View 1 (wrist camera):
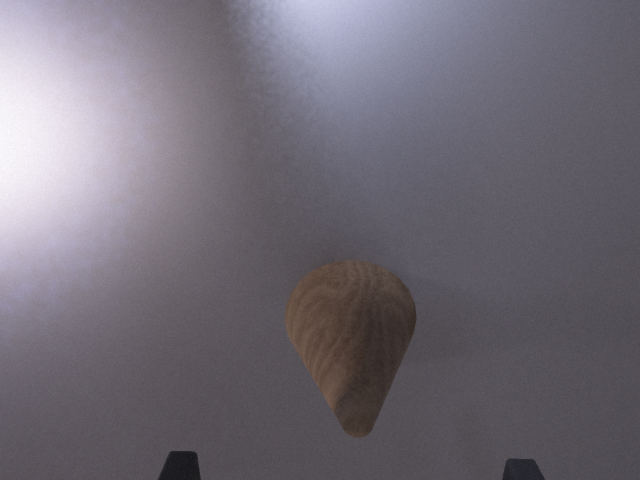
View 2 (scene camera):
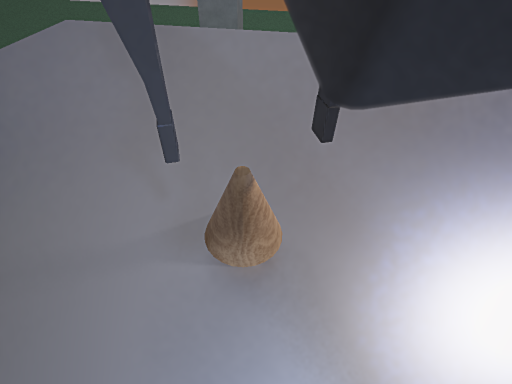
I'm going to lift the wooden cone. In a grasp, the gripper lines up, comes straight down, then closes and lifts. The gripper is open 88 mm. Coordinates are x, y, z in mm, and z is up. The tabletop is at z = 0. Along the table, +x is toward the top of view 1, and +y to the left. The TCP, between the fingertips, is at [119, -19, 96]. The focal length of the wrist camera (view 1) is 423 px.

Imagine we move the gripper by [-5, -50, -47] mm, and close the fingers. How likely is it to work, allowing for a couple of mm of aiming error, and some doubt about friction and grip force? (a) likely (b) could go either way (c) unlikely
c

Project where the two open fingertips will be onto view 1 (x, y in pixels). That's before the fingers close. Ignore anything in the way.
[360, 383] and [583, 387]

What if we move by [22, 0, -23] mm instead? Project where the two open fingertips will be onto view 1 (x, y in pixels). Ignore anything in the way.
[213, 363] and [485, 368]

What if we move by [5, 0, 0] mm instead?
[198, 461] and [503, 468]
